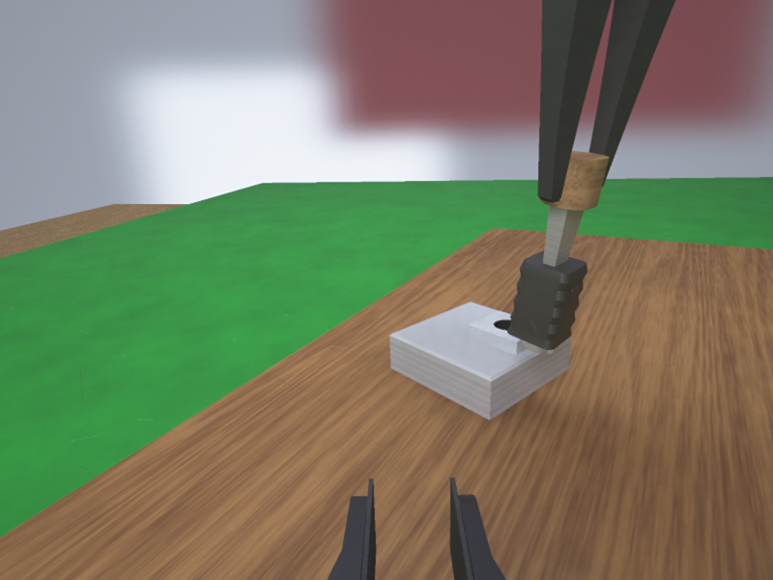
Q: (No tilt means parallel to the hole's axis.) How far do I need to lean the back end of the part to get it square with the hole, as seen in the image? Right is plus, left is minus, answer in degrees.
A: -7°
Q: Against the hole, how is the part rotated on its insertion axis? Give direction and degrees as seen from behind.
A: Anticlockwise 7°
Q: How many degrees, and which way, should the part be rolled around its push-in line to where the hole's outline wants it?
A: 7° clockwise.
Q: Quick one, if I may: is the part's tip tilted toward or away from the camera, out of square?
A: Away
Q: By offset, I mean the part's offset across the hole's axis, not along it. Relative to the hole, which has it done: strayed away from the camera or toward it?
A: toward
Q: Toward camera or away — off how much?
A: 29 mm toward the camera.
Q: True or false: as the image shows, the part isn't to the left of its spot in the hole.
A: True
